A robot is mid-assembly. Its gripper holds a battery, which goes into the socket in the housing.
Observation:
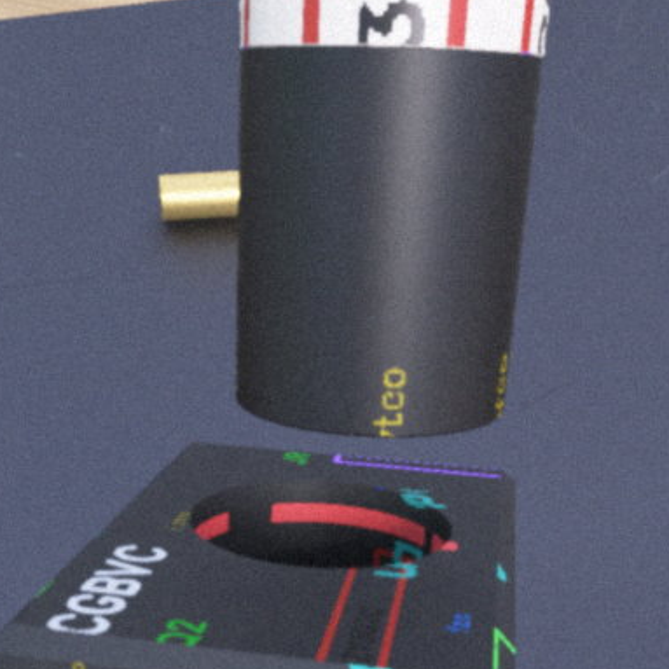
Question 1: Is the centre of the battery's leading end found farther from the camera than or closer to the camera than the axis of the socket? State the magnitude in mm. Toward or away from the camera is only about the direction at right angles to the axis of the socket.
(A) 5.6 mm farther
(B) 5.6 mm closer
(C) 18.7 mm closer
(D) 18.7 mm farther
B
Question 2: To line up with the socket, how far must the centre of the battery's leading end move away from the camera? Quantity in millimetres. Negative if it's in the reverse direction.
5.6
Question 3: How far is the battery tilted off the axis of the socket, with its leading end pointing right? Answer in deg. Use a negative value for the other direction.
1
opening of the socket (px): [320, 520]
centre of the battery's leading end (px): [368, 404]
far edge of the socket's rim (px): [324, 481]
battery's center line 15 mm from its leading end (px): [380, 203]
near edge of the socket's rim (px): [315, 568]
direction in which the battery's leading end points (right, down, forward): [-0.03, 0.91, 0.41]
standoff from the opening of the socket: 11.8 mm
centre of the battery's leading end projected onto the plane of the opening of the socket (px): [358, 544]
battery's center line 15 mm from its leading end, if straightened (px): [383, 203]
